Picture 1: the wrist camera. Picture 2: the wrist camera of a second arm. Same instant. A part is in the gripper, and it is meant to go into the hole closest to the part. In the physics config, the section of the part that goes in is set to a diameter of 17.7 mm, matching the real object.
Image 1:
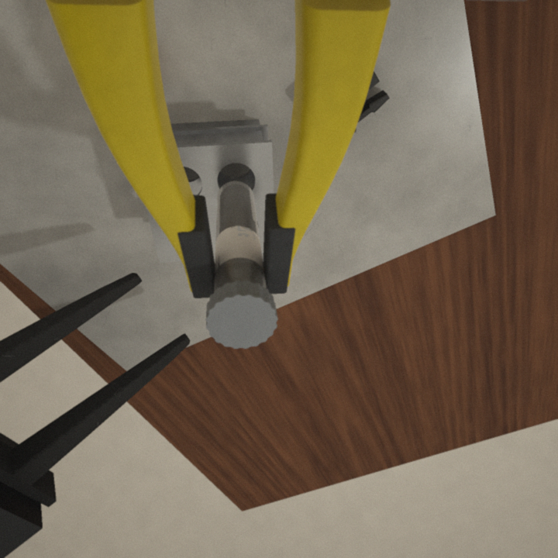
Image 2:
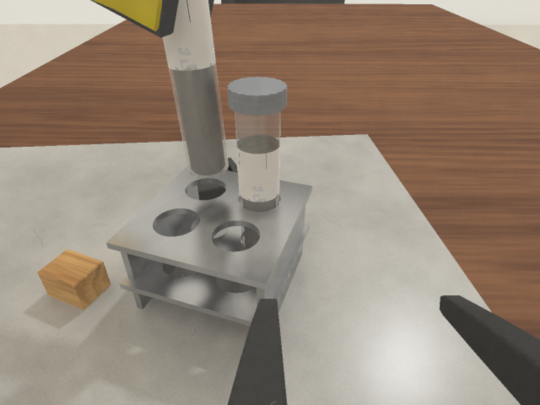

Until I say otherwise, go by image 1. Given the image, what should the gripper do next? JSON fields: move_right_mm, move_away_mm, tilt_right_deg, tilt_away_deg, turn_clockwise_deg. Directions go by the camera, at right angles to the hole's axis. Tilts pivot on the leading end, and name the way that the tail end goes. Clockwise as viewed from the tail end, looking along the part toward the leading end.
{"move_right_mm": 0.9, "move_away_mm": -3.2, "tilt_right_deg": 0, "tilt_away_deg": 3, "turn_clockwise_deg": 0}
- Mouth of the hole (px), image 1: (236, 181)
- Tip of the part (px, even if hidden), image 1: (235, 197)
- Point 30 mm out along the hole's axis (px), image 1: (238, 210)
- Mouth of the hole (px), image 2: (205, 188)
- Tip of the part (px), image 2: (208, 169)
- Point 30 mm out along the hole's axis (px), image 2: (199, 128)
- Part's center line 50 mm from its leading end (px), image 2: (190, 50)
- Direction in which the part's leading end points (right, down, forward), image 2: [0.05, 0.83, 0.56]
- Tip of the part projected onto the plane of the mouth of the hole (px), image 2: (211, 191)
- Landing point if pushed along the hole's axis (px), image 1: (235, 186)
